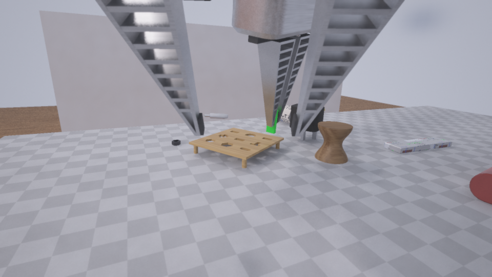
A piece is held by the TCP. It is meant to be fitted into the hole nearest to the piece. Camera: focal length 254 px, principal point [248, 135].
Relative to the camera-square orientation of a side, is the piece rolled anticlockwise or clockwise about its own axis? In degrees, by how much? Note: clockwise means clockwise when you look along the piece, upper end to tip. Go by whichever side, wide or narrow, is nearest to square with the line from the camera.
Can't tell exactly from this view: probably between 48 degrees clockwise and 2 degrees anticlockwise. A closer look or another angle would help.
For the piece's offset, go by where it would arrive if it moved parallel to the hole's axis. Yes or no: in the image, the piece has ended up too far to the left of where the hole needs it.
No
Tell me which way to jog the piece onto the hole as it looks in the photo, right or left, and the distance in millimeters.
Left, 3.9 millimeters
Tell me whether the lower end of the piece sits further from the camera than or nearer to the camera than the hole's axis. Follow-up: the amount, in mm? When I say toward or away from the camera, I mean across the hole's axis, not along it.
Can't tell exactly from this view: probably between 14.0 mm nearer and 4.0 mm further. A closer look or another angle would help.
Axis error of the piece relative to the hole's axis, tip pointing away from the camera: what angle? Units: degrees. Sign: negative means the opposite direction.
2
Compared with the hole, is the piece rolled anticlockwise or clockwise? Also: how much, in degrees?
Unclear from this view: somewhere between 38 degrees clockwise and 12 degrees anticlockwise. A closer look or another angle would help.
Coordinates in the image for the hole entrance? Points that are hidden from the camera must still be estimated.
[267, 138]
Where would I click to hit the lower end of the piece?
[270, 132]
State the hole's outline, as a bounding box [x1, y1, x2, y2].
[261, 137, 273, 140]
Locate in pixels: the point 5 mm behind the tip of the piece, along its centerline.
[271, 128]
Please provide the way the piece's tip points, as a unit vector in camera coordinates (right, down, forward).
[-0.08, 0.94, 0.32]
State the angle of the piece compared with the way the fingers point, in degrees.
12 degrees
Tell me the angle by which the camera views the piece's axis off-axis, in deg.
73 degrees
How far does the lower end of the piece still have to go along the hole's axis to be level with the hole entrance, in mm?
8.9 mm
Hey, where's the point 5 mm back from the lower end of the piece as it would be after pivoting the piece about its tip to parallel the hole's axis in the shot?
[271, 128]
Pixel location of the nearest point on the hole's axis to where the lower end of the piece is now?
[267, 131]
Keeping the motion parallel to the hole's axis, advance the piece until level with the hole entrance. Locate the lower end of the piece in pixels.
[270, 139]
